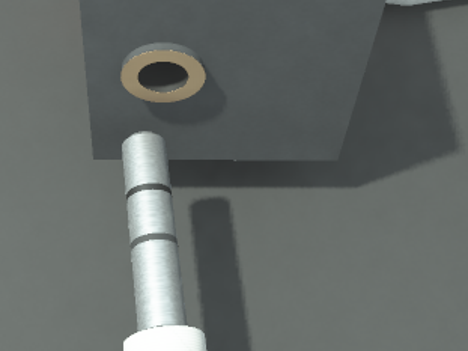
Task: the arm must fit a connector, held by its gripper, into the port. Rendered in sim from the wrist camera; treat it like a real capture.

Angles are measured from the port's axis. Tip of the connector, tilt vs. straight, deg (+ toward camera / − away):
3°

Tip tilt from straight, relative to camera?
3° toward the camera.

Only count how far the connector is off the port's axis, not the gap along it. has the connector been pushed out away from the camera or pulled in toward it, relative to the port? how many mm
pushed out away from the camera, 11 mm

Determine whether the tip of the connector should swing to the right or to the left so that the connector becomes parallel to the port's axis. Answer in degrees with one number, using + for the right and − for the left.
6

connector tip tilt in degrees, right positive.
-6

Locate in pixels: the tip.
(143, 139)

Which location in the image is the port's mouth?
(163, 77)

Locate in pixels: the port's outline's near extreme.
(163, 61)

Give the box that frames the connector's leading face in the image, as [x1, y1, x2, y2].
[127, 131, 158, 147]

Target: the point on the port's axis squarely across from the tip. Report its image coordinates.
(163, 94)

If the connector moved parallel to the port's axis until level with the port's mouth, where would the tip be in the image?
(143, 122)

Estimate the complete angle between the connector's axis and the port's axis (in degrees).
6 degrees
